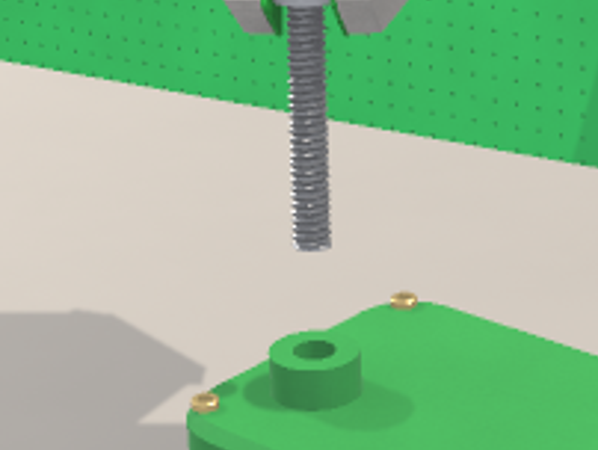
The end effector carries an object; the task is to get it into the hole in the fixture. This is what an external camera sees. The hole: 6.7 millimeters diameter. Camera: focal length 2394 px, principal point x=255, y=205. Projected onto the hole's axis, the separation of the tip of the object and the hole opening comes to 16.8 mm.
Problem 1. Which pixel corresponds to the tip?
x=311, y=247

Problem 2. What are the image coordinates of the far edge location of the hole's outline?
x=313, y=340

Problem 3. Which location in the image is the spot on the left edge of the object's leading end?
x=292, y=247

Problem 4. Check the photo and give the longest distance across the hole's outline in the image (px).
44 px

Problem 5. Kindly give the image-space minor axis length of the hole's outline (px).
19 px

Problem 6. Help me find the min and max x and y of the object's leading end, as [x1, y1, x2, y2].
[292, 242, 331, 252]

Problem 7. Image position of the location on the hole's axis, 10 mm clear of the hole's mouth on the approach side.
x=311, y=289

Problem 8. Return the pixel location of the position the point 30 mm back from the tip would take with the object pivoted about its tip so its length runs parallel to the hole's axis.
x=301, y=56

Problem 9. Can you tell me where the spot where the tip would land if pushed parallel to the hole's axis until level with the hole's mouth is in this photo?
x=317, y=348

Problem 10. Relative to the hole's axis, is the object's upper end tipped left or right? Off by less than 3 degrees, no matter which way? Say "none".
none

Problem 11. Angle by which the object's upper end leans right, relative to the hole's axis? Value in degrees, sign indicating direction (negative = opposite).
2

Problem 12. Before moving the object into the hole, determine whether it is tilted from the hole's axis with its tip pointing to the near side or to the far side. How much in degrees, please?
near side, 9 degrees

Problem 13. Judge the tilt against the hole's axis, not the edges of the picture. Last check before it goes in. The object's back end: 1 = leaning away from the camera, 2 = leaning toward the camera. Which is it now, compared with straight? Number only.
1

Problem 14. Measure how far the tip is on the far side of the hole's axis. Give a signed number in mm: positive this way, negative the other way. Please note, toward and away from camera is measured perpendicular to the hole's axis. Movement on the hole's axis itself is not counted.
0.4
